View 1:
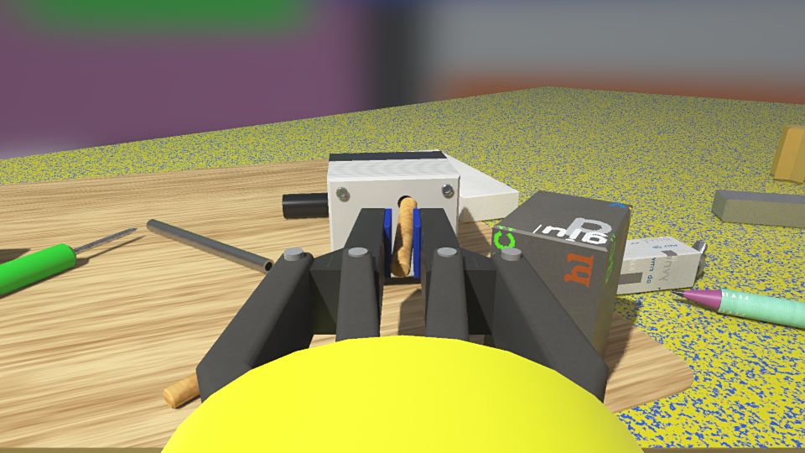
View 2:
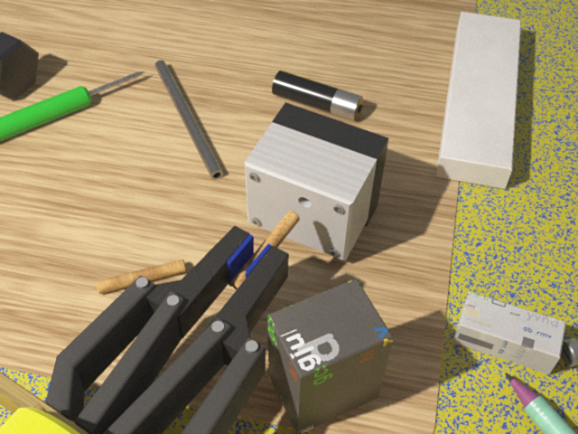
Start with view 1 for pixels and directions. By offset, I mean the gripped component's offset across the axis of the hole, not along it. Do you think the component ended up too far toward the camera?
Yes

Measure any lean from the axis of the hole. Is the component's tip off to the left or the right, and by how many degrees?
The right, 13°

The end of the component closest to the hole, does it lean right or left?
It leans right.

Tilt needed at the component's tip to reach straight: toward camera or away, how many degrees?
Away, 6°

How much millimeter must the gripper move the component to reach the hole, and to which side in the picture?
1.1 mm to the left
